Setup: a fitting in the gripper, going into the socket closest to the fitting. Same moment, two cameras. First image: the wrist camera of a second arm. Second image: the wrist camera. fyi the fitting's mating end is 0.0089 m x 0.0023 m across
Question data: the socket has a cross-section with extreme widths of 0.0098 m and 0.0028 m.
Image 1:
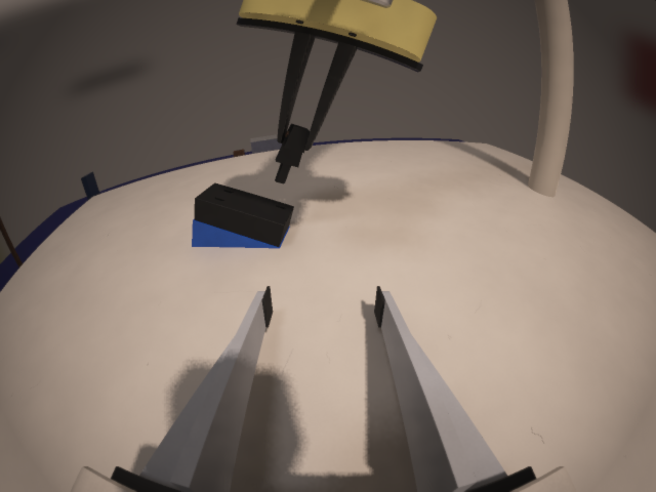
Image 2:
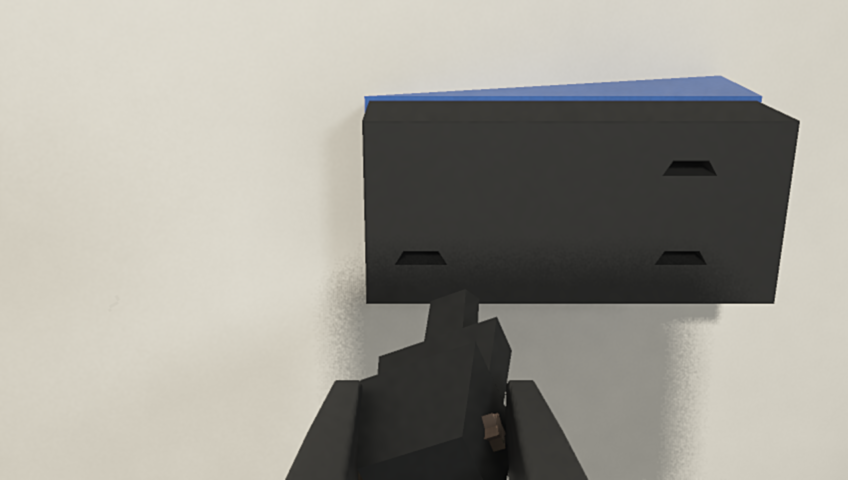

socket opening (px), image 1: [280, 207]
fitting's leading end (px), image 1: [279, 182]
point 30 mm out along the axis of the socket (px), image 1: [288, 174]
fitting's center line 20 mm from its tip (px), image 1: [288, 159]
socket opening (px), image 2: [420, 257]
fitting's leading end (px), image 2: [450, 300]
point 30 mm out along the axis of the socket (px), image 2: [420, 325]
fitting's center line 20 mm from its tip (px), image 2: [443, 365]
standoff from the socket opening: 21.2 mm
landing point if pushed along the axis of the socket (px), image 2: [447, 255]
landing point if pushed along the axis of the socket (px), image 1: [274, 205]
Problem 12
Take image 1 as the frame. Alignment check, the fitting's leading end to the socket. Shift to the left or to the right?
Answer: right
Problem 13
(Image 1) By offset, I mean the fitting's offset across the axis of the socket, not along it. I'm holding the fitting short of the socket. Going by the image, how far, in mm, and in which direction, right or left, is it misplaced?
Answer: 4.9 mm, left
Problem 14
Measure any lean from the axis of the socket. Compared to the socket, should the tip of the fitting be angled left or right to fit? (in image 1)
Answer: Right.
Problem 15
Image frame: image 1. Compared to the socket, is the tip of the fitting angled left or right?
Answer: Left.
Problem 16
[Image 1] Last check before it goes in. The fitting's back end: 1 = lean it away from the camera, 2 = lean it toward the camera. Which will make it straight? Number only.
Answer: 2
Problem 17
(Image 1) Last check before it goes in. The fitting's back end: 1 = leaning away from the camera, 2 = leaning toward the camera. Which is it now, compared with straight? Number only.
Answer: 1
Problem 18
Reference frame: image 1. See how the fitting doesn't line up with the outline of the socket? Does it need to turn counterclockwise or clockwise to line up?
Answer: clockwise
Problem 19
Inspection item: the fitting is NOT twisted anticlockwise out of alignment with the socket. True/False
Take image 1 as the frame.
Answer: False
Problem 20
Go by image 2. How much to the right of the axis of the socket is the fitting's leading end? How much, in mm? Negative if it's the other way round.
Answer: 4.9
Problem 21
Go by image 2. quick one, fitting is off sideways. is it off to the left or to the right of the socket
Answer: to the right
